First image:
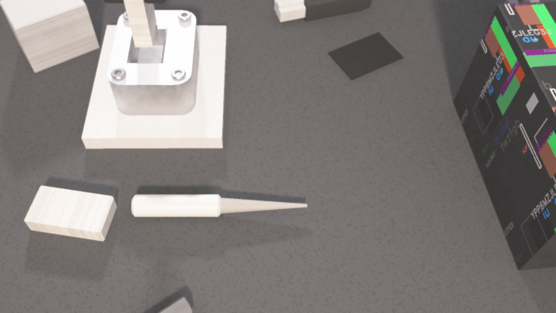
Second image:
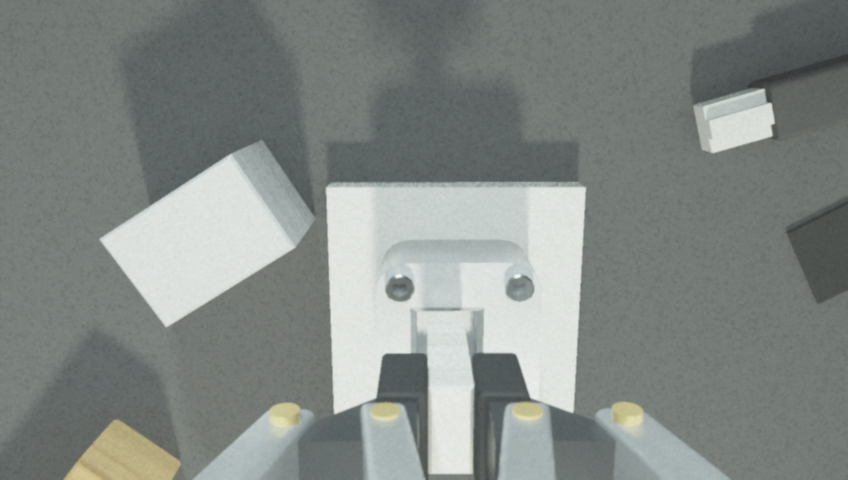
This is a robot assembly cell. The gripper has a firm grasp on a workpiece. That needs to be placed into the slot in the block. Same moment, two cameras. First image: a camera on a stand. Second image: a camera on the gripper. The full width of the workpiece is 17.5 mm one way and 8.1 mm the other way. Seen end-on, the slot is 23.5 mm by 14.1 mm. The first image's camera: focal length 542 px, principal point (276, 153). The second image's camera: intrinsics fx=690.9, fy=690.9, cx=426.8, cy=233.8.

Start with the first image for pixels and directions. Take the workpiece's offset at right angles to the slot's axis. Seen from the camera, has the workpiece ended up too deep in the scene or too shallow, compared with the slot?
Too deep
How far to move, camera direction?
2 mm toward the camera.
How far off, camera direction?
2 mm too far from the camera.
